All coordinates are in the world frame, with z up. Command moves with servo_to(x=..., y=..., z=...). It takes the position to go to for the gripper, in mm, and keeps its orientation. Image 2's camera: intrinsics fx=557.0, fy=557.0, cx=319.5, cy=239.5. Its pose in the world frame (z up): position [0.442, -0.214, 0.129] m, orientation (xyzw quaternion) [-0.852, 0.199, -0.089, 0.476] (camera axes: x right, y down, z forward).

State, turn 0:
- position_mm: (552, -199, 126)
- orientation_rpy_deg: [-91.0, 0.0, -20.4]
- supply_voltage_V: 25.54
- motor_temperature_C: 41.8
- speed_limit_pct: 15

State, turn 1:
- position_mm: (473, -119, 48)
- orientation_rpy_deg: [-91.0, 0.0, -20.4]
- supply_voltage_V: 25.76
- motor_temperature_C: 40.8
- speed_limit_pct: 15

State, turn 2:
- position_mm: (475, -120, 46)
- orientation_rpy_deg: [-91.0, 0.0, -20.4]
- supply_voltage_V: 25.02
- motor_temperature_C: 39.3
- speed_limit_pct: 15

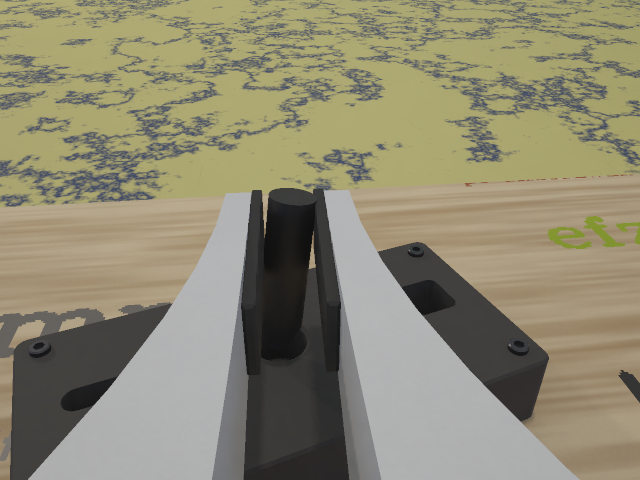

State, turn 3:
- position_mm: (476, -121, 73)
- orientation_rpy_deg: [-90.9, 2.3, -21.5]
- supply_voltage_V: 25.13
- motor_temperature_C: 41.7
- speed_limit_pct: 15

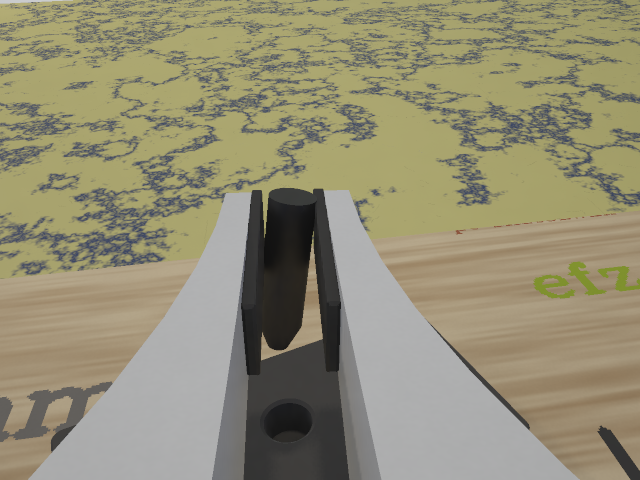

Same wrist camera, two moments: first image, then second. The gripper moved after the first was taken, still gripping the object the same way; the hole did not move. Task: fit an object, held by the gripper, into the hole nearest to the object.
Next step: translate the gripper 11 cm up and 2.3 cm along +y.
servo_to(x=476, y=-98, z=183)
